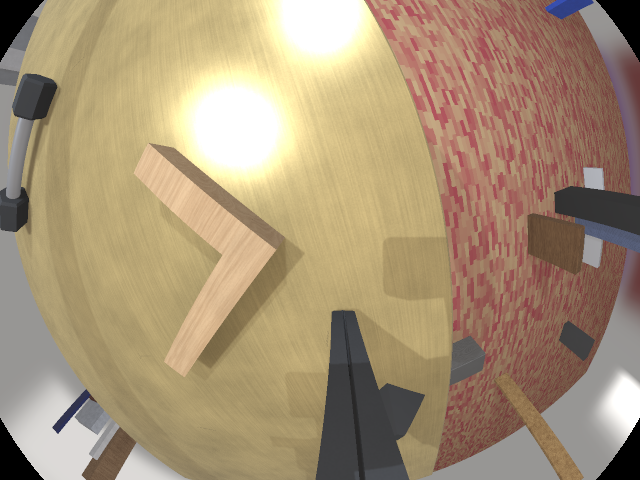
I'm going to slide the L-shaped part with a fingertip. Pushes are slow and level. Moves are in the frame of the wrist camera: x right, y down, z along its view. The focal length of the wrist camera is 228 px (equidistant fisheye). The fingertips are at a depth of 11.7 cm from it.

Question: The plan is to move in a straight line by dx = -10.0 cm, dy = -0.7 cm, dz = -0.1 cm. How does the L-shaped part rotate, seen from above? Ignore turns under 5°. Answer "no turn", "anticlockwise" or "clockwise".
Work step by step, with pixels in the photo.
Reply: The push goes from (342, 312) to (174, 292).
In the photo, it goes mostly left.
The center of mass is at (202, 273). Projected to the push's height, it's at (208, 268).
The push's line passes below the center of mass.
Pushing left, below the center of mass, turns it clockwise.
Answer: clockwise
